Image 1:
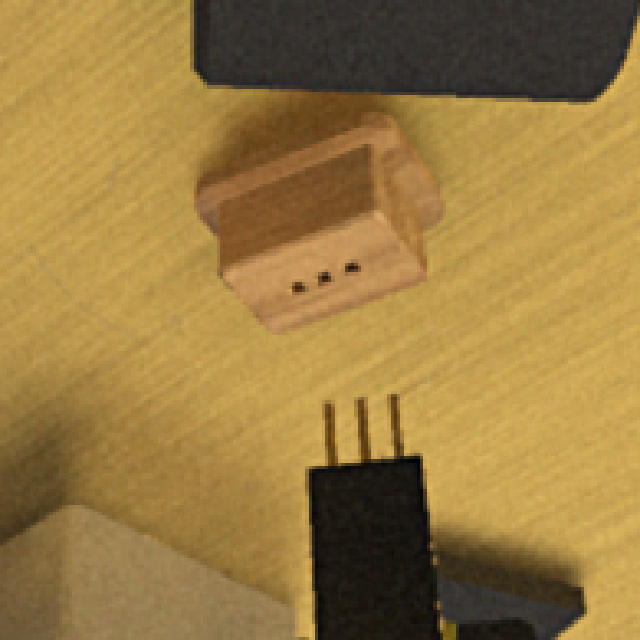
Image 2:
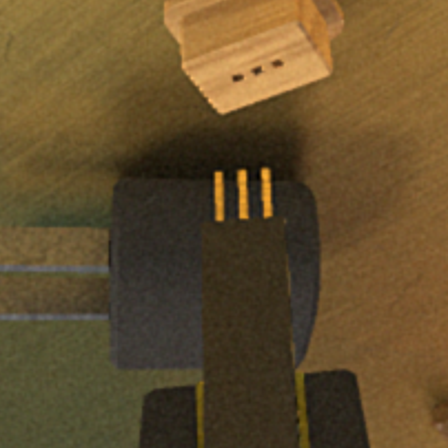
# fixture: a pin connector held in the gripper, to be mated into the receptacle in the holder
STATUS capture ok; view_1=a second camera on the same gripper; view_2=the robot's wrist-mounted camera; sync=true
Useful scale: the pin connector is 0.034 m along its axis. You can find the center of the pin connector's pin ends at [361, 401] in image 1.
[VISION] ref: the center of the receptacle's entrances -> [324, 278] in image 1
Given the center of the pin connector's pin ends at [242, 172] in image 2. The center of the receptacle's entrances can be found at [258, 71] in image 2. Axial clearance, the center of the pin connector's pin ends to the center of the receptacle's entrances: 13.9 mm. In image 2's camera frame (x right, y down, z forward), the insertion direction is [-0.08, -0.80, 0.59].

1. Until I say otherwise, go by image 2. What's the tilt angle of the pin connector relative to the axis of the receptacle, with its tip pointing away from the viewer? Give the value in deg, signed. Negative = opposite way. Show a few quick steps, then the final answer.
If it were straight, the pin connector would be seen about 52° from end-on
It's seen about 55° from end-on
Its rear end leans 55 - 52 = 3° away from the viewer, so its tip points toward the viewer
Answer: -3
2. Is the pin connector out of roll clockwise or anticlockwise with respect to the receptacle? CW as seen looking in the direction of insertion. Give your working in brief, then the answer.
Across its tip, its midline runs from [215, 174] to [269, 170]
Matched to the receptacle, that would run from [218, 179] to [266, 164]
So it's rolled about 21° clockwise
Answer: Clockwise
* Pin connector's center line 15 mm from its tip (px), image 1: [373, 560]
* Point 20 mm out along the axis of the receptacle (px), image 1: [333, 476]
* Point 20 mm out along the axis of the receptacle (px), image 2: [267, 210]
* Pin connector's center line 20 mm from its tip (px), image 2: [248, 336]
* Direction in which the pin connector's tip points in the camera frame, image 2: [-0.07, -0.83, 0.55]
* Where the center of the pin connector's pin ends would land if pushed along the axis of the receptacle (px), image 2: [237, 78]
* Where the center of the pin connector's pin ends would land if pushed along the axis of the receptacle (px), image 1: [352, 268]
